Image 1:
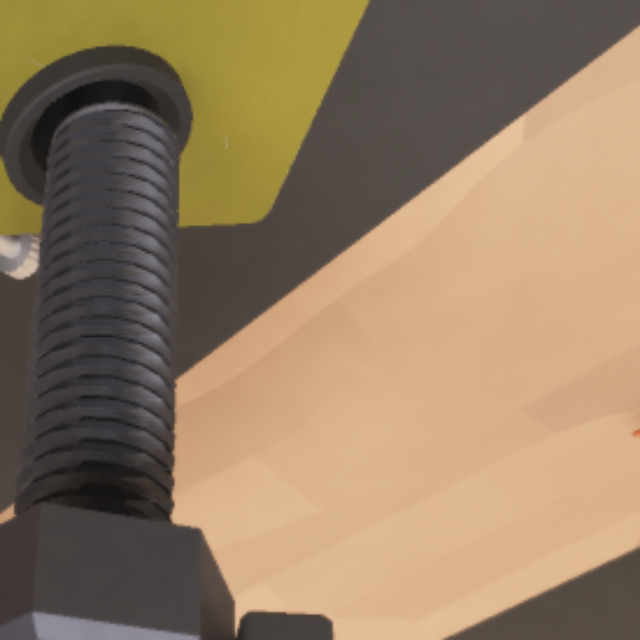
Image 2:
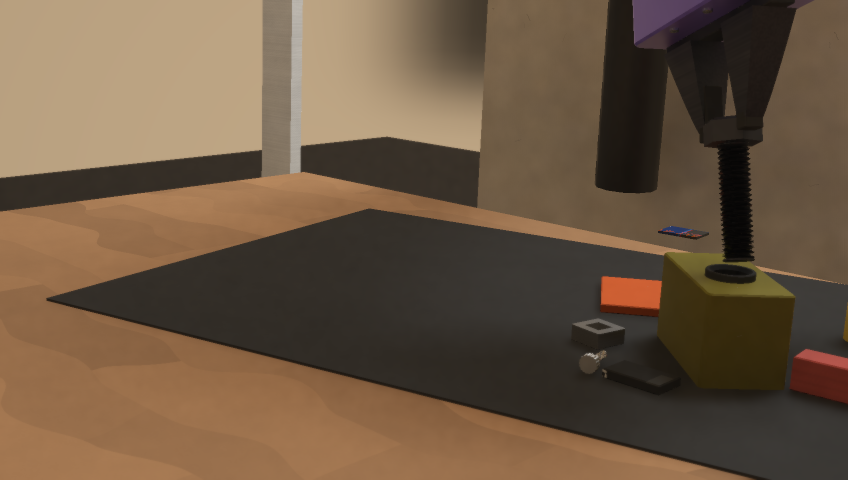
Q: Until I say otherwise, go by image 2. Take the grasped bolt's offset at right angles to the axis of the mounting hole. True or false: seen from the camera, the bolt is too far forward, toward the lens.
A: False
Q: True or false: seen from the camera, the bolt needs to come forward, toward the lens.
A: True
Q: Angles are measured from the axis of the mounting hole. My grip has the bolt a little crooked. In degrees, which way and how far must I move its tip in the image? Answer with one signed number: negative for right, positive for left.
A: 8°
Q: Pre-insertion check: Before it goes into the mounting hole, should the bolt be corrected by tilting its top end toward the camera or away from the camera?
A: Its top end should be tilted 17° toward the camera.
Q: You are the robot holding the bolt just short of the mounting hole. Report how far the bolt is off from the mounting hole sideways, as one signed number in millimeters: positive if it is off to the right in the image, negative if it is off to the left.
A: +3 mm
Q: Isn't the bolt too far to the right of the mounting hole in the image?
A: Yes
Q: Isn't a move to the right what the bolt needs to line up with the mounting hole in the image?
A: No
